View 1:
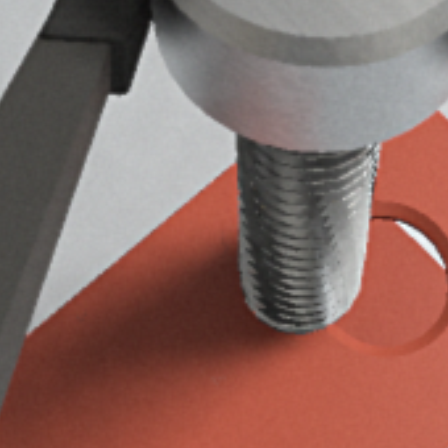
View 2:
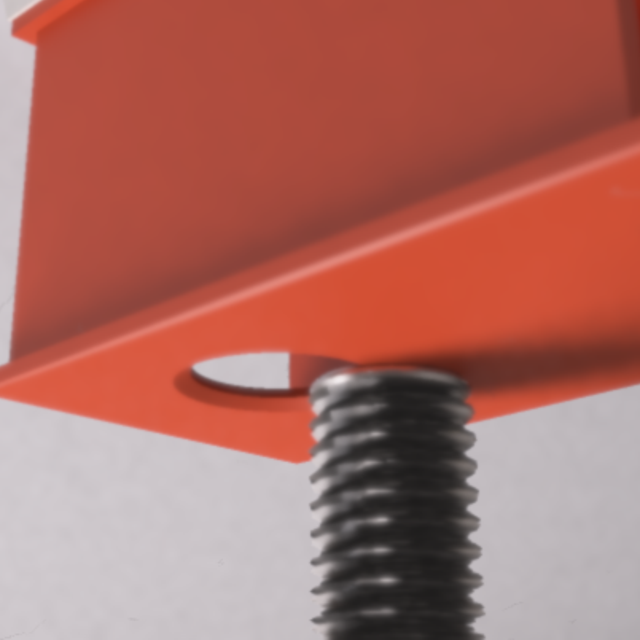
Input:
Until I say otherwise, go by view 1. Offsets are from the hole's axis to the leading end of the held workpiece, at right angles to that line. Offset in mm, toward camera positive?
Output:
1.6 mm
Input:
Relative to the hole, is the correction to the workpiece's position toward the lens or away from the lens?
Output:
Away from the lens
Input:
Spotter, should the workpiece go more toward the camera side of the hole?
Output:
No
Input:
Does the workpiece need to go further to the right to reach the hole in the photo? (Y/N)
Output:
Y
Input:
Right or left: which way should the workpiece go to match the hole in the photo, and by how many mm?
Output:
Right, 13.4 mm
